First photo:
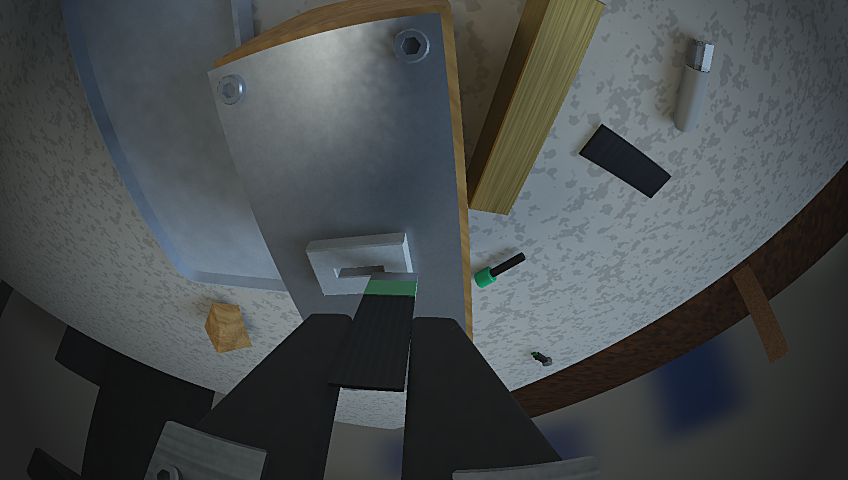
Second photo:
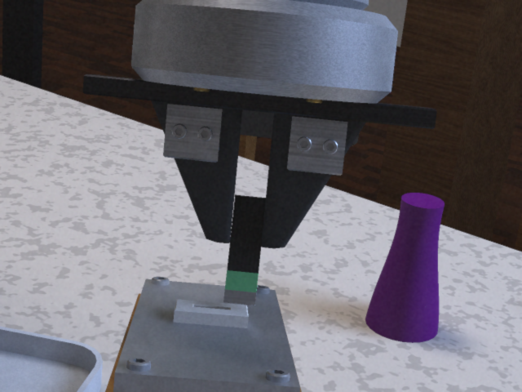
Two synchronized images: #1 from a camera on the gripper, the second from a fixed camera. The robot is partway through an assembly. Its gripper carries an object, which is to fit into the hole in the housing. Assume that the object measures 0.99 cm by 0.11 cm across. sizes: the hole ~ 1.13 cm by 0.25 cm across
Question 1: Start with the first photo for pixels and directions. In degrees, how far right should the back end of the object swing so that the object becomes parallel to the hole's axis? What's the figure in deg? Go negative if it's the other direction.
+4

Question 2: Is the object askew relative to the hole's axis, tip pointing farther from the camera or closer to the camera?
Farther

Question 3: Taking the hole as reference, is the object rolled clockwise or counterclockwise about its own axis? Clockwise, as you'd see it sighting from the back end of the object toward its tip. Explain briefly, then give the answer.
Across its tip, its midline runs from [372, 274] to [418, 275]
Matched to the hole, that would run from [373, 276] to [417, 272]
So it's rolled about 7° clockwise
=> Clockwise

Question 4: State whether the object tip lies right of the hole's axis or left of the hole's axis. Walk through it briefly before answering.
Tip at [395, 274], hole at [359, 272]
Gap along the axis ≈ 1.7 mm
Pushed straight in, it lands at [396, 269]
Its miss has a component of 35.2 px right
Scale that way ≈ 4.46 px/mm
Offset = 35.2 / 4.46 = 7.9 mm
=> Right
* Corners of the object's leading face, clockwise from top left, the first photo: [372, 271], [418, 272], [418, 277], [373, 276]
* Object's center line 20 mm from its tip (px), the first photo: [380, 327]
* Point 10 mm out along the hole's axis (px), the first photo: [350, 303]
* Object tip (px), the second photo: [239, 303]
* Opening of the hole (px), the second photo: [211, 307]
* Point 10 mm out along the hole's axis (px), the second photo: [214, 275]
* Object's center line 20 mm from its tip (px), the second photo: [246, 240]
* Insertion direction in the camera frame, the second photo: [-0.10, 0.99, 0.13]
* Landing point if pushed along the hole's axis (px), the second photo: [238, 309]

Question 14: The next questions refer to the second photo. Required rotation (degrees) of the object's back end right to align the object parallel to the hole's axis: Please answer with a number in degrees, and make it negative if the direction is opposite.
-1
